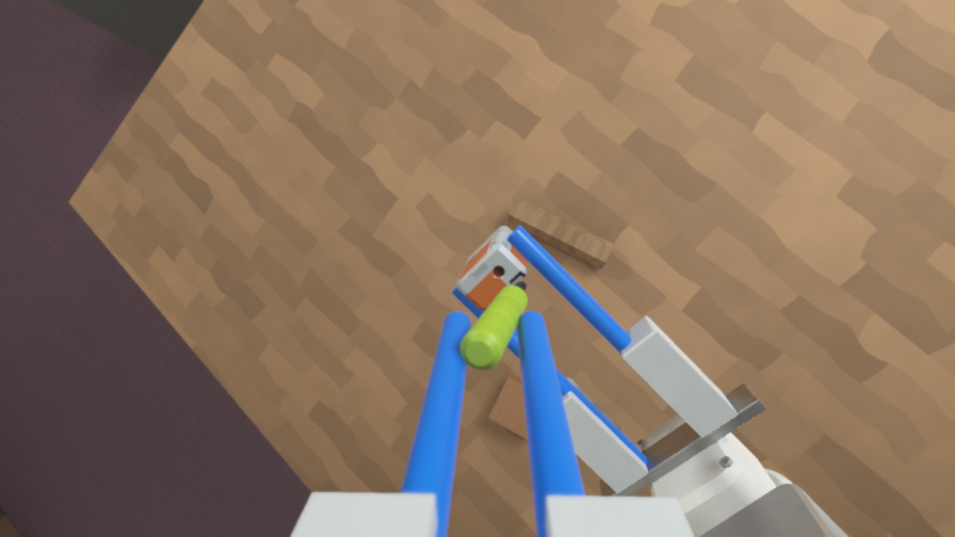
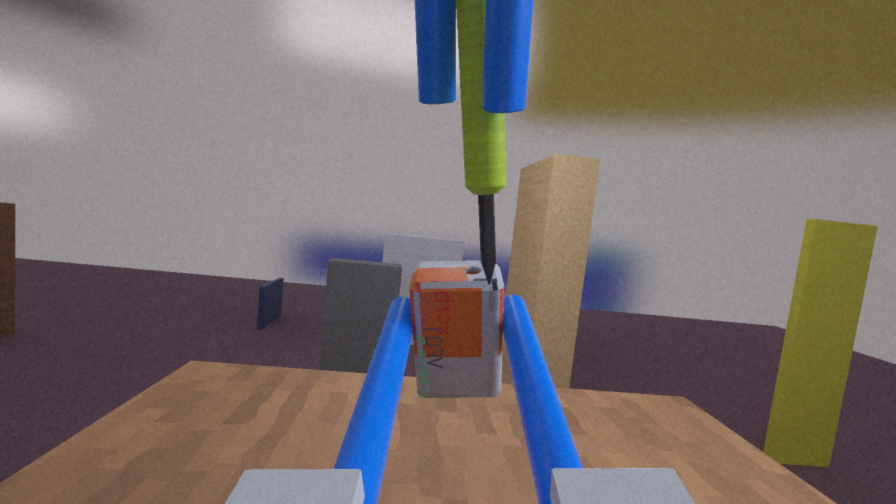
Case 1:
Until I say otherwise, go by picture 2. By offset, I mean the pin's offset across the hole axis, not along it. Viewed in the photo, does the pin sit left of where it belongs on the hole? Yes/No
No

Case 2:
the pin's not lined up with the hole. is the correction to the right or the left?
to the left

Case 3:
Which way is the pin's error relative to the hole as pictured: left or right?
Right

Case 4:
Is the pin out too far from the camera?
No

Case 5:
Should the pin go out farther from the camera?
Yes

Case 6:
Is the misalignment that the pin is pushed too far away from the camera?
No

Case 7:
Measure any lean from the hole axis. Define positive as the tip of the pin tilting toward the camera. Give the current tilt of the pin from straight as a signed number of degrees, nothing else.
8.6

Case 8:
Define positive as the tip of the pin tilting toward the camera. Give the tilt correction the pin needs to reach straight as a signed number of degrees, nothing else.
-8.6

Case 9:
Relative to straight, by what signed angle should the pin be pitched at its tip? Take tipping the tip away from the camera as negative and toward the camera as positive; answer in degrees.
-8.6°

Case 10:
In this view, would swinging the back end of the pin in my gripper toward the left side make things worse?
Yes

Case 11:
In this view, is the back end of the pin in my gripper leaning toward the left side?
Yes
